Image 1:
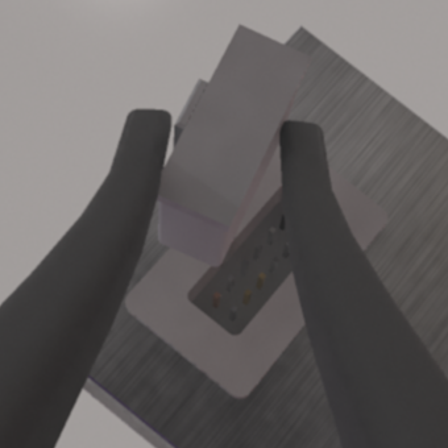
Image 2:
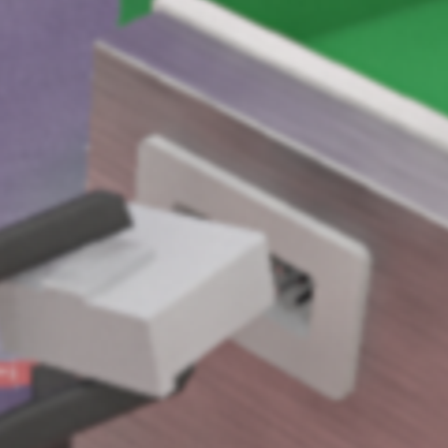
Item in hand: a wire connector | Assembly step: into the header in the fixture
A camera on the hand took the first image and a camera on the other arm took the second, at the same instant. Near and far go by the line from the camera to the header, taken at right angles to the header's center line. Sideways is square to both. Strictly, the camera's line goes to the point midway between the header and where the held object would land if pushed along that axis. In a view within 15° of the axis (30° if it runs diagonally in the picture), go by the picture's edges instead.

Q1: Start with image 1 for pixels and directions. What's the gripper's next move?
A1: Tilt the wire connector's back end 2 degrees to the left, pivoting on its leading end. Roll it 15 degrees clockwise, as seen from its back end. Move the wire connector 6.4 mm to the right and 6.1 mm toward the viewer. Then guide it straight in.

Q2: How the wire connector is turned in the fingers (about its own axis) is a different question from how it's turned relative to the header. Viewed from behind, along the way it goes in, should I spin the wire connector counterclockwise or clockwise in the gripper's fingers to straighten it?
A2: counterclockwise

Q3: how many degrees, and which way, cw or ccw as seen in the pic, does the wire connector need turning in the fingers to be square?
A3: 21° ccw

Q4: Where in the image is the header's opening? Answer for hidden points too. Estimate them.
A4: (261, 257)

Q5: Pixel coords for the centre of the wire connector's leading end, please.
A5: (222, 184)

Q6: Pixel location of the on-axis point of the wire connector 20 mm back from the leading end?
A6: (234, 122)

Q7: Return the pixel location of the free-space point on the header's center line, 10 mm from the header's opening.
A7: (265, 237)

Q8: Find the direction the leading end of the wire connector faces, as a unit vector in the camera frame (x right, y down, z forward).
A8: [-0.20, 0.33, 0.92]

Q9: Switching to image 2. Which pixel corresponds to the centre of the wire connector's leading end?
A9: (197, 250)

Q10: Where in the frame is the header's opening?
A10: (239, 269)

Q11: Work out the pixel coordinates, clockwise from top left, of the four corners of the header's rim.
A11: (173, 198), (315, 277), (307, 341), (168, 261)

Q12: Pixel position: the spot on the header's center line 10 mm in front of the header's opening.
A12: (181, 305)

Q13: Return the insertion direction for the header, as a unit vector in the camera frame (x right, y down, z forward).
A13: [0.61, -0.35, 0.71]

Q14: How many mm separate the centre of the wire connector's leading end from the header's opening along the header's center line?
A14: 10.4 mm

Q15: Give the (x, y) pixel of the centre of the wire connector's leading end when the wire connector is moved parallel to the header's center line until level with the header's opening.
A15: (258, 214)

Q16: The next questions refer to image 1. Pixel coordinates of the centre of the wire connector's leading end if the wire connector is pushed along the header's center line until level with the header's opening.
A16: (220, 209)

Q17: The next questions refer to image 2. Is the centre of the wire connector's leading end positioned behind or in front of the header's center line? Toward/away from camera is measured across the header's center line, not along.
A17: In front

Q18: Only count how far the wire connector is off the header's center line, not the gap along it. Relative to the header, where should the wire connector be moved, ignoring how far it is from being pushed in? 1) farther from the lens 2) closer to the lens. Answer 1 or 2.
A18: 1
